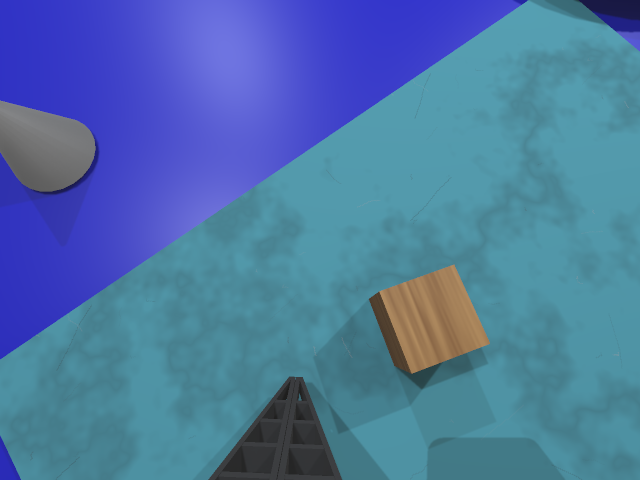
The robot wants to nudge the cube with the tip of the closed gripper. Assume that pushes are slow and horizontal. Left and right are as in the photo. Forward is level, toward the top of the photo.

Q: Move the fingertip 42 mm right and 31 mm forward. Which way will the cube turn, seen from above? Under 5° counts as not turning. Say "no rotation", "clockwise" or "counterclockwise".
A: clockwise
